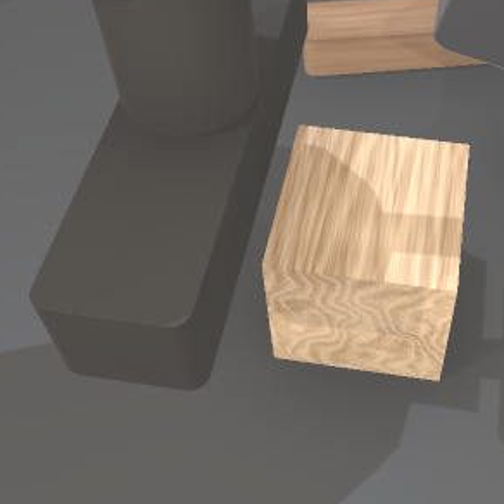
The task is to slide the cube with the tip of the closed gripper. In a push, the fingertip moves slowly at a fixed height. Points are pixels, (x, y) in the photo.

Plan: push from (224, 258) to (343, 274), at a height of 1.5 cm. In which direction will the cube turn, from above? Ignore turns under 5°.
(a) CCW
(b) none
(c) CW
b
